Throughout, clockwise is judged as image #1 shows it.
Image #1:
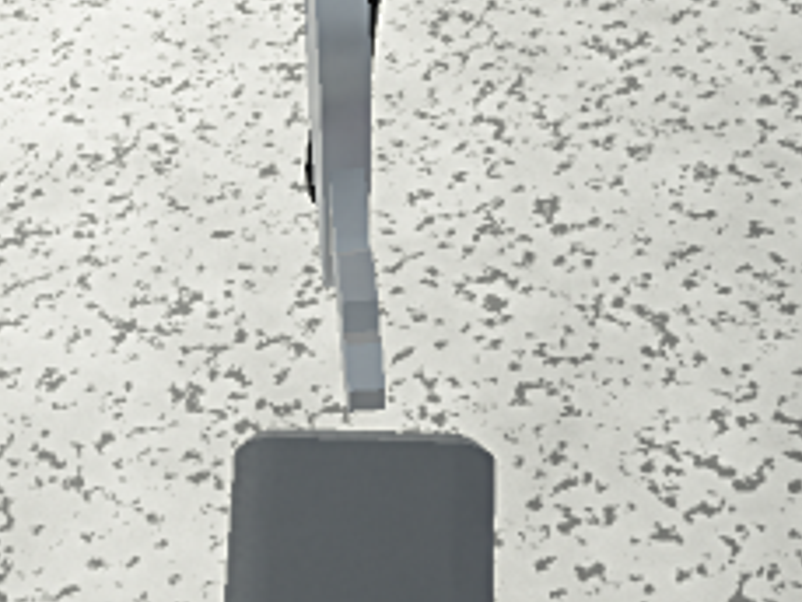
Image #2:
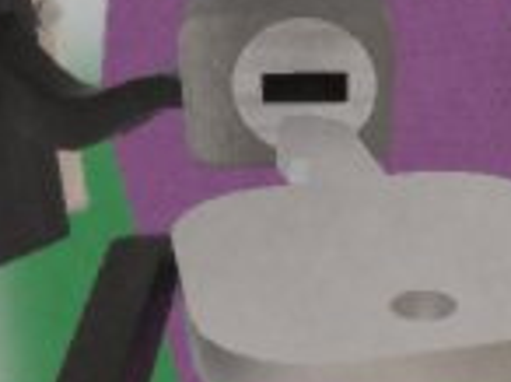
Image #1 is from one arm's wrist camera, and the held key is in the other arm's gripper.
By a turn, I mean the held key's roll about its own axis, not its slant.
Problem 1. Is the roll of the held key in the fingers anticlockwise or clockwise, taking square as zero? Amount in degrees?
clockwise, 1.4 degrees
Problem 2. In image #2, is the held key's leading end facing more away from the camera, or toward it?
away
